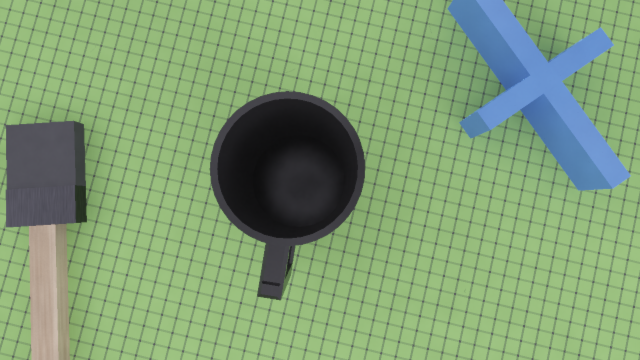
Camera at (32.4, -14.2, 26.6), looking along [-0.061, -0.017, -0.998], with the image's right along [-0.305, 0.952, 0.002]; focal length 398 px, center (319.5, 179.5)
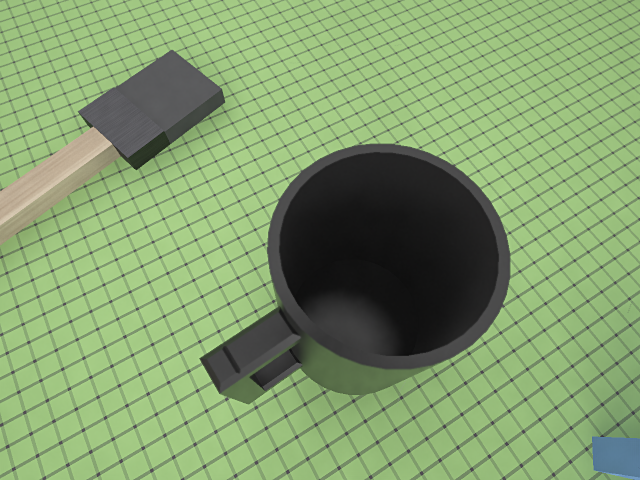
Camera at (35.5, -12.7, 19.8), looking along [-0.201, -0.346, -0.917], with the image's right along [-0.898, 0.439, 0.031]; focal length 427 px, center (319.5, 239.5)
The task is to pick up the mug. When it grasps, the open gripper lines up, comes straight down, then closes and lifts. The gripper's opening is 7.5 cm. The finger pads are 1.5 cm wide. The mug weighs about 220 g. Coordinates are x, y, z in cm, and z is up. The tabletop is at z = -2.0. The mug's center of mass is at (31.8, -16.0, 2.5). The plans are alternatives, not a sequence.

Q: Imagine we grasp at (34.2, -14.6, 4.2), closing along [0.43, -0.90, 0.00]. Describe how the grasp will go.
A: It's held firmly, and lifts cleanly.

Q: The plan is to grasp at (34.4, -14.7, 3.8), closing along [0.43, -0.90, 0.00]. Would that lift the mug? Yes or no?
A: Yes

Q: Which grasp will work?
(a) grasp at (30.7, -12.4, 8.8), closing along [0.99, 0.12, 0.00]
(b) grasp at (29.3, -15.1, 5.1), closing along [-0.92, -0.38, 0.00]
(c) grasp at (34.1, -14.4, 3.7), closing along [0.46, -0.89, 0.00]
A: (c)

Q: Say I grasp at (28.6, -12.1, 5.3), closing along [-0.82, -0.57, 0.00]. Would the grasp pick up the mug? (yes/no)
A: no

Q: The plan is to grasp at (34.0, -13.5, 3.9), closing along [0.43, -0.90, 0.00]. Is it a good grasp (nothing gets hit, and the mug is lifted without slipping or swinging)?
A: Yes
